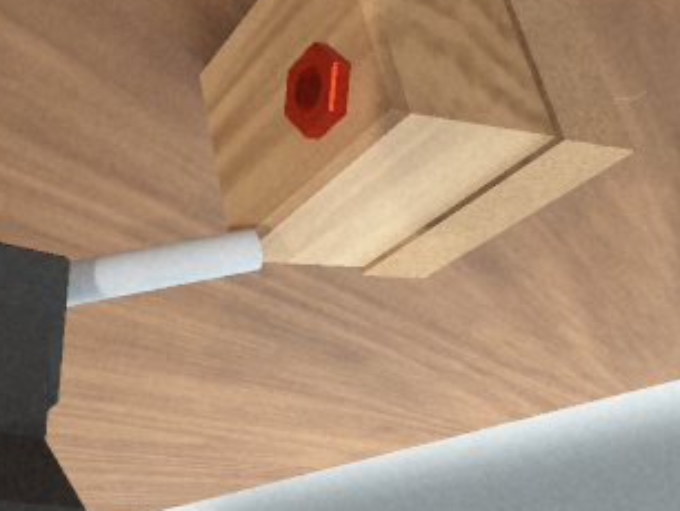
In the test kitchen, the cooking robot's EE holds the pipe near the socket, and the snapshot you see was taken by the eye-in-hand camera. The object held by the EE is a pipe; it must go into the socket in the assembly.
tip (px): (255, 248)
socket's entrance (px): (307, 89)
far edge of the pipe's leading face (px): (248, 245)
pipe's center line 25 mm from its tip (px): (92, 279)
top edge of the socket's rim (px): (310, 66)
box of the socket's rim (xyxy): [294, 66, 321, 112]
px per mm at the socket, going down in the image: 7.0
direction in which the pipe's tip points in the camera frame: [0.96, -0.17, 0.23]
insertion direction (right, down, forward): [0.88, 0.07, 0.47]
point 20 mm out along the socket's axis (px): (183, 68)
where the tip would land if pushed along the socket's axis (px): (261, 249)
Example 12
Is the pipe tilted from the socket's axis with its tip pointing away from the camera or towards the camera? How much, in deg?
towards, 13°
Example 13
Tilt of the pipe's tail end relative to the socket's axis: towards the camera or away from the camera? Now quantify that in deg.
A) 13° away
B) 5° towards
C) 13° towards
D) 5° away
A
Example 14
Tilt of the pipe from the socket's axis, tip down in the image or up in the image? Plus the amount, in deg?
up, 15°
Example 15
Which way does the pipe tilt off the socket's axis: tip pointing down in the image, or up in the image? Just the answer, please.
up
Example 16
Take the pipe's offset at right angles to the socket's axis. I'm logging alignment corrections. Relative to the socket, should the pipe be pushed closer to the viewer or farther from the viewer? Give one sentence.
It should be pushed closer to the viewer.
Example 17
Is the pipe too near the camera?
No
